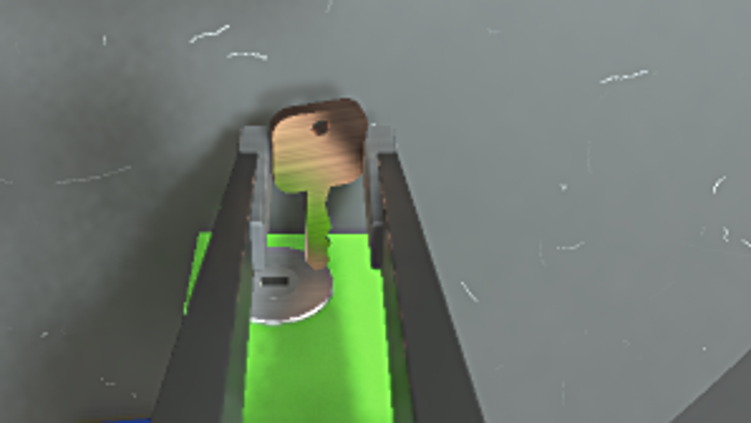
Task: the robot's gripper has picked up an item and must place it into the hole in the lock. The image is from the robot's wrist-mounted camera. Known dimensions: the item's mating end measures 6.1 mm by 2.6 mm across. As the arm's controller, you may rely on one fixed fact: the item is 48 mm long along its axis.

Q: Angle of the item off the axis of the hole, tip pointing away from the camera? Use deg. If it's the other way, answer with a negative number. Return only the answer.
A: 6

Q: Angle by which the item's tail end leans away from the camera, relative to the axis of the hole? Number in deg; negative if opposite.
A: -6

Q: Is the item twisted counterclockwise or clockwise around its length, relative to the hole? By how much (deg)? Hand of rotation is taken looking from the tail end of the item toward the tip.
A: Can't tell exactly from this view: probably between 12 degrees clockwise and 25 degrees counterclockwise. A closer look or another angle would help.

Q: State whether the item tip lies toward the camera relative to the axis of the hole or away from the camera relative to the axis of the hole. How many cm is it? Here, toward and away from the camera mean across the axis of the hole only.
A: Away, 0.3 cm

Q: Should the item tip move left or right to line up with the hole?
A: Left

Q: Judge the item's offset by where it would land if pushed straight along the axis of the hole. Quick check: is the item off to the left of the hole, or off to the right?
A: It's off to the right.

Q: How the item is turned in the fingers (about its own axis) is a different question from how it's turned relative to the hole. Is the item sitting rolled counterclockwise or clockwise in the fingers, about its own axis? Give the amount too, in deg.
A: Unclear from this view: somewhere between 14 degrees clockwise and 23 degrees counterclockwise. I'd look again from closer, or from another side.
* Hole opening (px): [274, 281]
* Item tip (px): [318, 266]
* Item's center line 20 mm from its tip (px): [318, 205]
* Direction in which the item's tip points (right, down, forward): [0.00, 0.83, 0.56]
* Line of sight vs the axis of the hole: 50 degrees
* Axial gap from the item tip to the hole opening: 0.2 cm
